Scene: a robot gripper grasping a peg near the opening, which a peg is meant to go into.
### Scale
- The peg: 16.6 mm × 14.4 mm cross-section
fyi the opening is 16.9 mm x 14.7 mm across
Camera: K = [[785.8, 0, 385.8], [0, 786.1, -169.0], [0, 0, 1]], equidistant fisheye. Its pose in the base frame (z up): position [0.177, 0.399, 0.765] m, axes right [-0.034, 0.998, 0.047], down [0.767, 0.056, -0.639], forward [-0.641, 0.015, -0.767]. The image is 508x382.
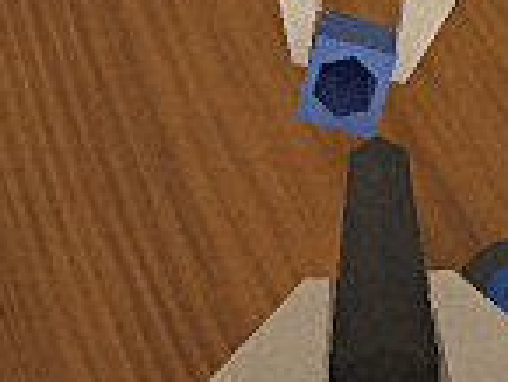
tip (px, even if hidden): [378, 165]
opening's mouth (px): [345, 87]
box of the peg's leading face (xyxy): [352, 138, 405, 191]
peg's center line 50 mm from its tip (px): [381, 244]
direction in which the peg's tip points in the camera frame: [-0.02, 0.11, 0.99]
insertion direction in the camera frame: [-0.02, 0.02, 1.00]
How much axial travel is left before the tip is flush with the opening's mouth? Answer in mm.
Can't tell exactly at this size: roughly 0 to 12 mm. A closer look would help.
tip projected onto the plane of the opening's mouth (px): [378, 164]
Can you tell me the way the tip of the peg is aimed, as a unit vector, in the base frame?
[-0.56, 0.00, -0.83]
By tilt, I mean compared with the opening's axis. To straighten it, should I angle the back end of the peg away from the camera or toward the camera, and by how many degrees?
Away from the camera, 5 degrees
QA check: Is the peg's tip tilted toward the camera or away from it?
The tip is tilted 5° away from the camera.
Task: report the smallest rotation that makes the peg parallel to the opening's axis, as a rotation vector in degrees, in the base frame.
[0, 5, 0]
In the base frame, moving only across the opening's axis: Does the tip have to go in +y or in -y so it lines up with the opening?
-y
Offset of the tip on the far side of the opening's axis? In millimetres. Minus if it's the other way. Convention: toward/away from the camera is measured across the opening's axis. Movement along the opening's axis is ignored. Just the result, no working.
20.5
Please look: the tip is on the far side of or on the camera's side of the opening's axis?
far side
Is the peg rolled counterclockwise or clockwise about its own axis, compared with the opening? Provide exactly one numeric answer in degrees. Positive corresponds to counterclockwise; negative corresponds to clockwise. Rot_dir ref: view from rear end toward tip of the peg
17
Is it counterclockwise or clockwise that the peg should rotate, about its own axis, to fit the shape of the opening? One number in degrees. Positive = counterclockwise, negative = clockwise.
-17
